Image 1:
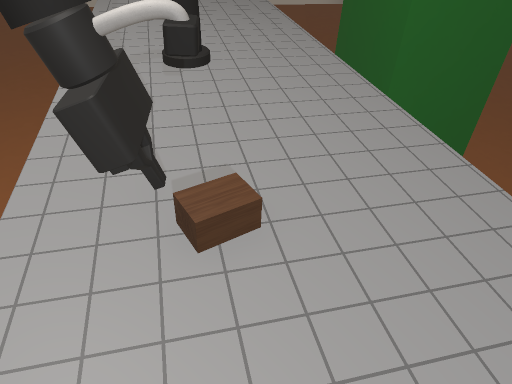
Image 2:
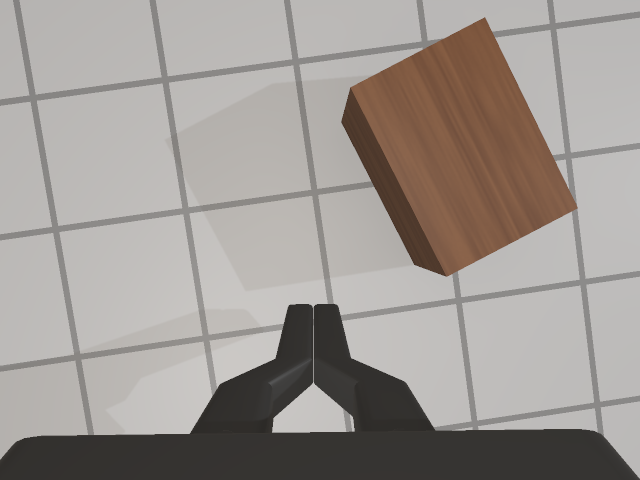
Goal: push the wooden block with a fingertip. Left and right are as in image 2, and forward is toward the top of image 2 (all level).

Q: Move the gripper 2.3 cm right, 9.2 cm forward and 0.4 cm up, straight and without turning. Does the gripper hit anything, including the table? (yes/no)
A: yes
